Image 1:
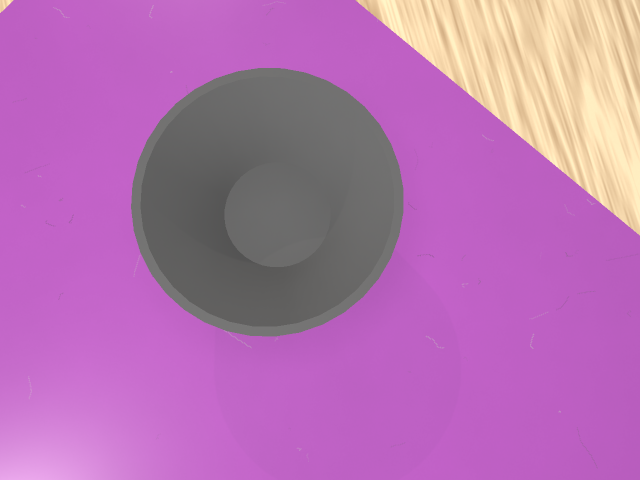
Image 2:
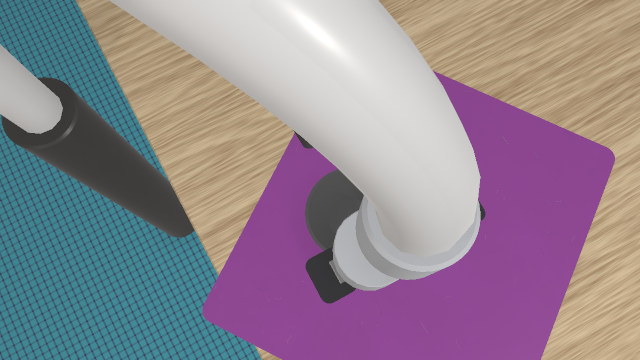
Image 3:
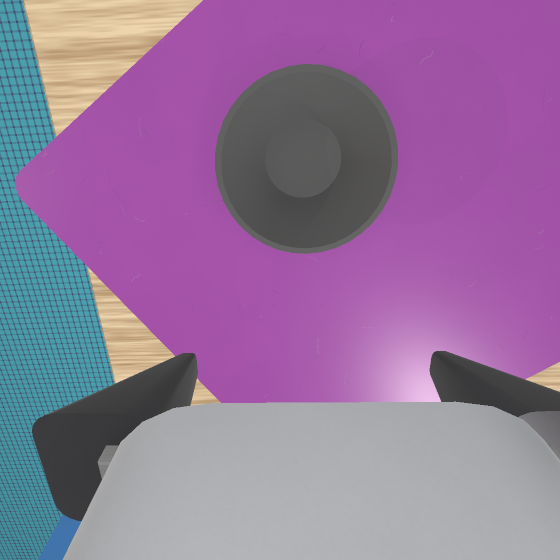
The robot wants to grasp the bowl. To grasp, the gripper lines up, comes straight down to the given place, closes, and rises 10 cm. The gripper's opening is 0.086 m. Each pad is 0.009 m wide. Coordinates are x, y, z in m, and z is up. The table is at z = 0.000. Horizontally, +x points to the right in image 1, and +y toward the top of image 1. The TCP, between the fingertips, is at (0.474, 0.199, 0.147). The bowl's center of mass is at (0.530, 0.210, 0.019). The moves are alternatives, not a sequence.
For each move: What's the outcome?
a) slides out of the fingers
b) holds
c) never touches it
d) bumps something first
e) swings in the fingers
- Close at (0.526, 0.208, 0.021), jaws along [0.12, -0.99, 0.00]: d
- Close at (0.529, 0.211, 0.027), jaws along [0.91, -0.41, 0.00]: d
